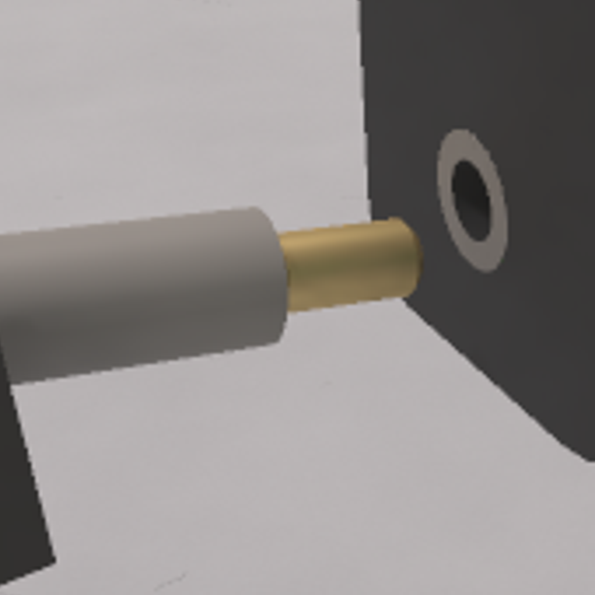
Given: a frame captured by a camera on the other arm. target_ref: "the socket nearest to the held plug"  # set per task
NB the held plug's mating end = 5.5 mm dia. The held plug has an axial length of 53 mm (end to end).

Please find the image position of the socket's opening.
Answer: (471, 200)

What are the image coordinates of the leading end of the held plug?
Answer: (411, 256)

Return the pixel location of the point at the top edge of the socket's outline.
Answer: (461, 159)

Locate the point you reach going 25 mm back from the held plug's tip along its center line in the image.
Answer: (46, 304)

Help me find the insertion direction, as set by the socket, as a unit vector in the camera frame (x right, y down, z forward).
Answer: [0.84, -0.22, 0.49]

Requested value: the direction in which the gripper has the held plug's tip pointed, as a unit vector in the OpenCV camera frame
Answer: [0.84, -0.11, 0.52]

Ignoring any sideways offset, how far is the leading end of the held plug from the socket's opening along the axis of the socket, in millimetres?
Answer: 4.9 mm

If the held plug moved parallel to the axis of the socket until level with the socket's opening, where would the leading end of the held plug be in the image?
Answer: (473, 240)

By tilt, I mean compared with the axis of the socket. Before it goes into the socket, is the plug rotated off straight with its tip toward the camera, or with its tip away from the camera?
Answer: It's rotated with its tip away from the camera.

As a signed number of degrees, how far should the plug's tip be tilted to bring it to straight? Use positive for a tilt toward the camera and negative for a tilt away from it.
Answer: +2°

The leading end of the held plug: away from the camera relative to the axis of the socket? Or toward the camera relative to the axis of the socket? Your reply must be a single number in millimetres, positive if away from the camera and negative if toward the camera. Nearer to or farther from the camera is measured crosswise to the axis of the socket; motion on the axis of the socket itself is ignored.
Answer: +1.4

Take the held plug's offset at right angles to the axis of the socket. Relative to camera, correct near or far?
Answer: Near

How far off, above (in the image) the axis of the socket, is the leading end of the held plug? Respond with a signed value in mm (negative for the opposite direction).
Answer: -2.8

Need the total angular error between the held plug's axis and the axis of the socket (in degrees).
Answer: 6°
